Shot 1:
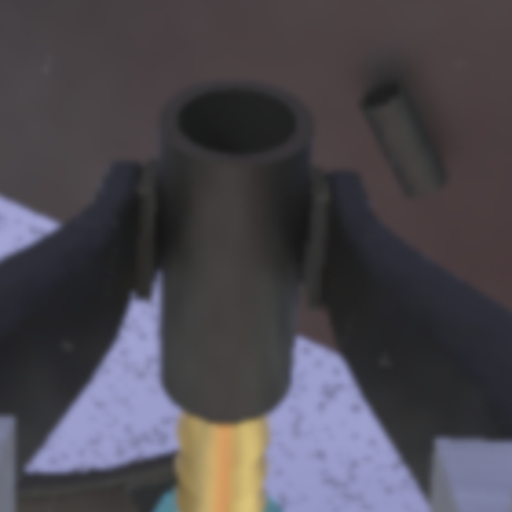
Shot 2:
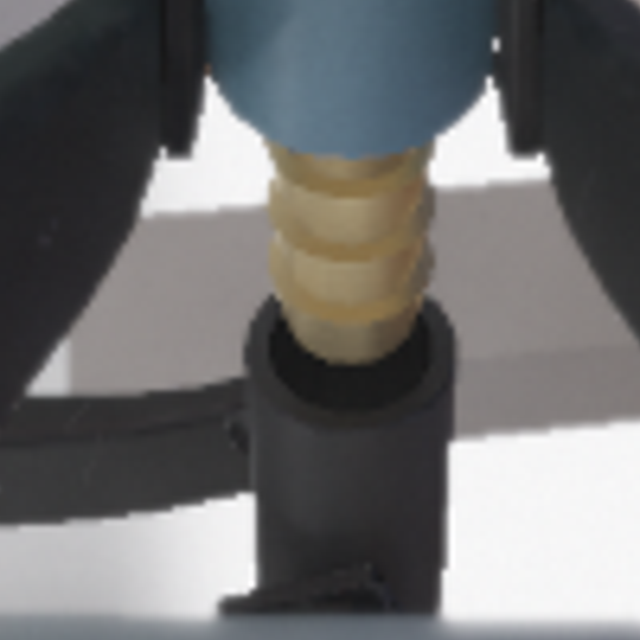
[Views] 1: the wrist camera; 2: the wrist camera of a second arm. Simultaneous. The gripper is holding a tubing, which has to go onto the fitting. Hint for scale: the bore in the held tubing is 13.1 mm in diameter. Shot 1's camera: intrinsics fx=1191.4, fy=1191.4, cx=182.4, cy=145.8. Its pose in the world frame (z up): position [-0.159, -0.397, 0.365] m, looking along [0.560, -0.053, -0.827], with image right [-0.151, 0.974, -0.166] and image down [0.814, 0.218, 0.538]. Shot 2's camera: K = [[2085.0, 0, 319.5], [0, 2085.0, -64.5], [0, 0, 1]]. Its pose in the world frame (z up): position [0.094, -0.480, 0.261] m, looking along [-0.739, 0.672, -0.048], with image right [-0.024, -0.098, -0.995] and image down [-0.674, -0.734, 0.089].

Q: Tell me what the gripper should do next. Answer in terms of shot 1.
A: It's lined up and straight, so push it straight on.
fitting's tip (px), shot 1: (225, 397)
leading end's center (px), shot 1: (225, 375)
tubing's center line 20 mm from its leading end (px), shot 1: (231, 255)
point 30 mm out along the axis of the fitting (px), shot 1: (232, 215)
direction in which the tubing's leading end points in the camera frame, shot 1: [-0.01, 0.82, 0.57]
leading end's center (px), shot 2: (350, 345)
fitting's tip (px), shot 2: (350, 312)
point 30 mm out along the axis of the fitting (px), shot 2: (350, 538)
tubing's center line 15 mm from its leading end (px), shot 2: (350, 461)
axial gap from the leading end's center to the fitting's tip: 4.0 mm
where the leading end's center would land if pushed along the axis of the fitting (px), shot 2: (350, 312)
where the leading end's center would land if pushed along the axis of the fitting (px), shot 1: (225, 397)
